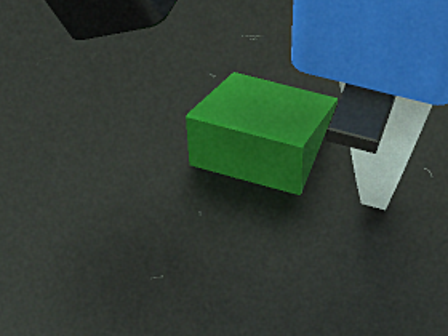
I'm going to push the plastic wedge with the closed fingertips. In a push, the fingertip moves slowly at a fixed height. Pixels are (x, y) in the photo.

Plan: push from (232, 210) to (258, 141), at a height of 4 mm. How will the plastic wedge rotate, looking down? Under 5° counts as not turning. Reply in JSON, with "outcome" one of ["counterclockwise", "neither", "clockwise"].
{"outcome": "neither"}
